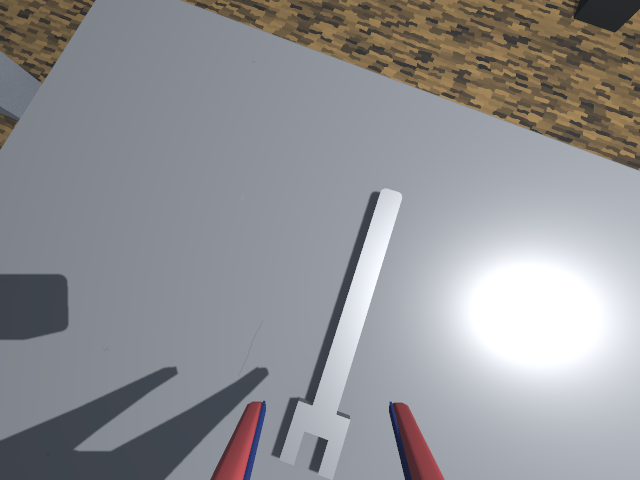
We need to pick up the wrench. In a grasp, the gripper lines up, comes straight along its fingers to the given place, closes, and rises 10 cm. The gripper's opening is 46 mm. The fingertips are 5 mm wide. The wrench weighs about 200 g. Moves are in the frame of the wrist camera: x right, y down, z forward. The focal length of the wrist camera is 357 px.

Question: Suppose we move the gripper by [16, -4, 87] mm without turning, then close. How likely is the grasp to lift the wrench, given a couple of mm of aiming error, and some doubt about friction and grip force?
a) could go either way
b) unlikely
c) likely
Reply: a
